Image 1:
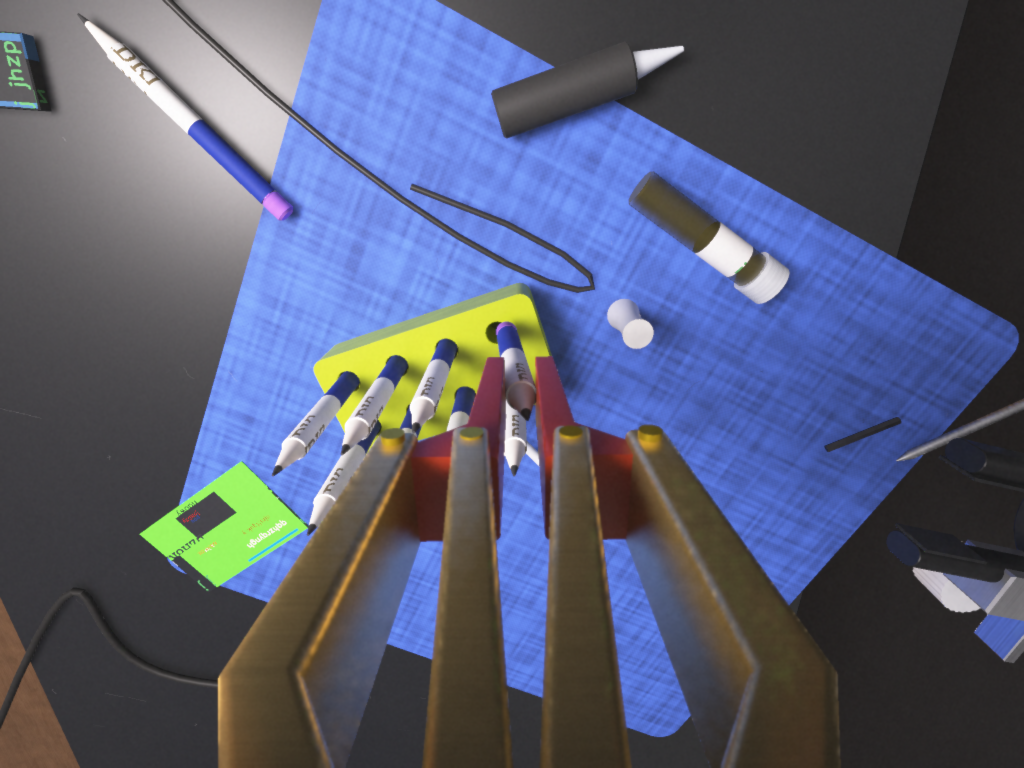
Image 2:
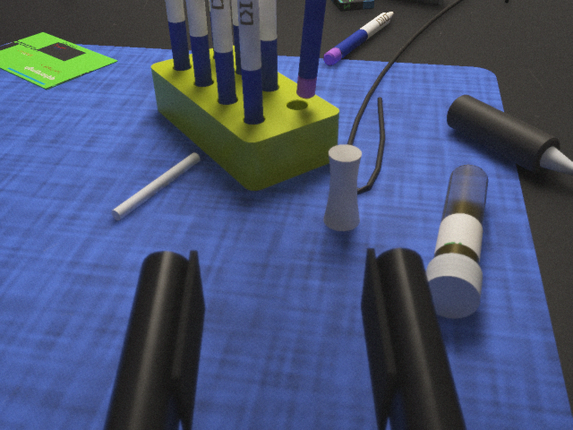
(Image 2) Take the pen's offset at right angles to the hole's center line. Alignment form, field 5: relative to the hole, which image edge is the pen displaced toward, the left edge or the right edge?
Right edge
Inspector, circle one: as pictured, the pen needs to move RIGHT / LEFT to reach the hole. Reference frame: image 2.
Left
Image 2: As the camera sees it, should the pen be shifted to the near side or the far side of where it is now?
the far side
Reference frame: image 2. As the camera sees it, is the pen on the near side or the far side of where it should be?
the near side
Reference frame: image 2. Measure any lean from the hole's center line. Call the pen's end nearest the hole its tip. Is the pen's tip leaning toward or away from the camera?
It's leaning away from the camera.
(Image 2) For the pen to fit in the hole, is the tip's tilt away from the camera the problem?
Yes
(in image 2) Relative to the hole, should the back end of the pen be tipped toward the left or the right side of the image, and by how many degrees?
Toward the left side, 5 degrees
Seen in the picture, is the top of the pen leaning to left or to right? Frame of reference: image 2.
right
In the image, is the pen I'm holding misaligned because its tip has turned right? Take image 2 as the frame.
No
